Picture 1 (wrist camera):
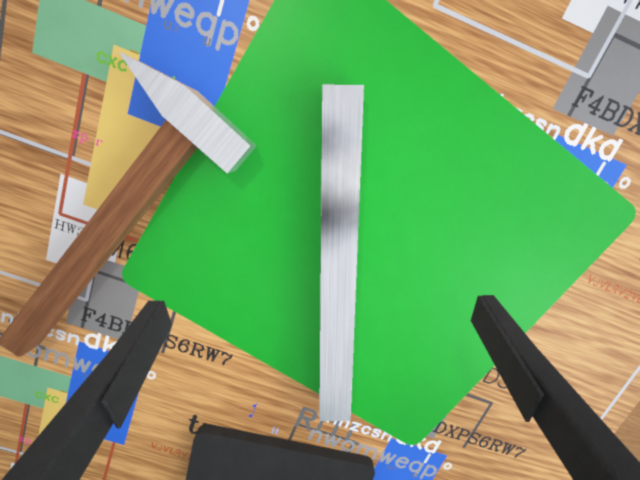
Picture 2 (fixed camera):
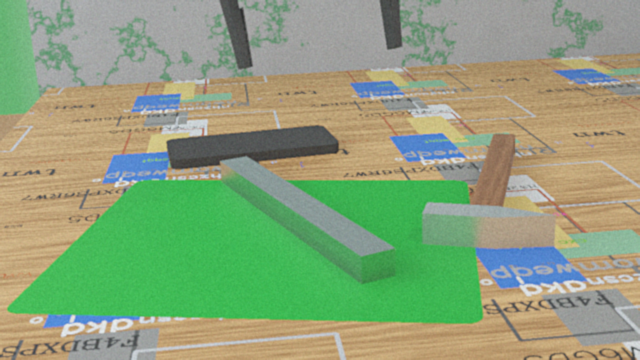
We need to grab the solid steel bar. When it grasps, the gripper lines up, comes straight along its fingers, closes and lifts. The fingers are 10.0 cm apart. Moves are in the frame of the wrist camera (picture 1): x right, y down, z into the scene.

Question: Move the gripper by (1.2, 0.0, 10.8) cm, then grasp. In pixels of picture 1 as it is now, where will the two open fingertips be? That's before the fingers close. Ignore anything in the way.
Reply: (261, 276) and (415, 273)

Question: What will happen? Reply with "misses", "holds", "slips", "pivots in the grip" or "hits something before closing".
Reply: holds

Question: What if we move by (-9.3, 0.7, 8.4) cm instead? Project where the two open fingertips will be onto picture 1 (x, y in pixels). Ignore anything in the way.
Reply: (73, 293) and (246, 290)

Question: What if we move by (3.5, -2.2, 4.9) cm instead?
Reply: (288, 244) and (499, 240)
